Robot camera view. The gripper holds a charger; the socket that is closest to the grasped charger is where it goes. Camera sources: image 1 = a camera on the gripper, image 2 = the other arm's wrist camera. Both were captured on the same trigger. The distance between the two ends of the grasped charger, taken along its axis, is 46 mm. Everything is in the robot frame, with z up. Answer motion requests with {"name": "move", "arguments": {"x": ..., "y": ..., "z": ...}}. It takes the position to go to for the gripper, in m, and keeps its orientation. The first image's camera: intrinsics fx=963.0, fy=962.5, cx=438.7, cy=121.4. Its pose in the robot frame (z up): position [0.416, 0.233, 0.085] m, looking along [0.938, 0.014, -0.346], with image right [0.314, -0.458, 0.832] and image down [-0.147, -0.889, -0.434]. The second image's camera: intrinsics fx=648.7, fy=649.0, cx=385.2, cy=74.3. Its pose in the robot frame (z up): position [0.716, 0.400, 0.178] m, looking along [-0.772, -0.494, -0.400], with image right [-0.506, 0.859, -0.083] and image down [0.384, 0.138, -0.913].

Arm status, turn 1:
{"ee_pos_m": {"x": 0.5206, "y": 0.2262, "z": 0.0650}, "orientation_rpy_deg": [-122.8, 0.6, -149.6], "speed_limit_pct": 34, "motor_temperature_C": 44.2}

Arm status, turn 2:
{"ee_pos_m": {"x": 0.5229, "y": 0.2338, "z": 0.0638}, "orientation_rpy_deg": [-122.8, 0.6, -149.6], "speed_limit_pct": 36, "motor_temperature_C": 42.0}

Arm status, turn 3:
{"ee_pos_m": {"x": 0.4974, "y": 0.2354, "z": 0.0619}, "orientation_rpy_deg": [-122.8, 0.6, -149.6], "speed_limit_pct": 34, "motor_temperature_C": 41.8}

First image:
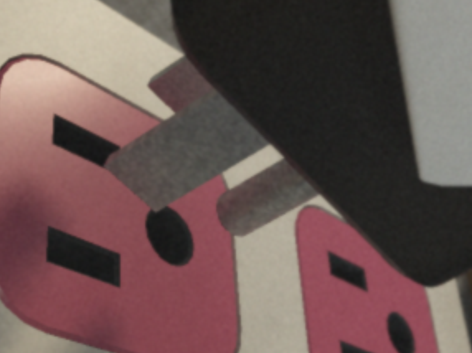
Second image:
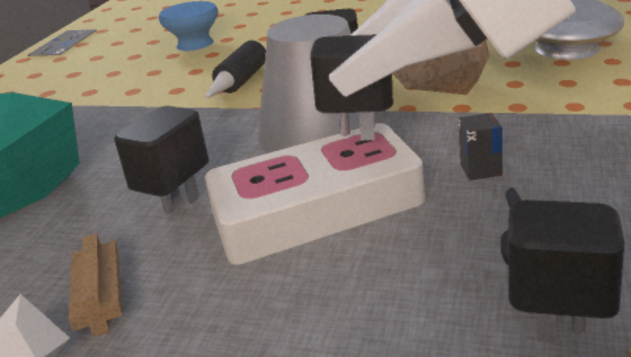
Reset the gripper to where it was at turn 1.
{"name": "move", "arguments": {"x": 0.5206, "y": 0.2262, "z": 0.0650}}
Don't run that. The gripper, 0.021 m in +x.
{"name": "move", "arguments": {"x": 0.5184, "y": 0.2354, "z": 0.0619}}
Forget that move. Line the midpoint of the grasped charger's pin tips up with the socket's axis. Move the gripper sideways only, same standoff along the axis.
{"name": "move", "arguments": {"x": 0.4978, "y": 0.2351, "z": 0.0619}}
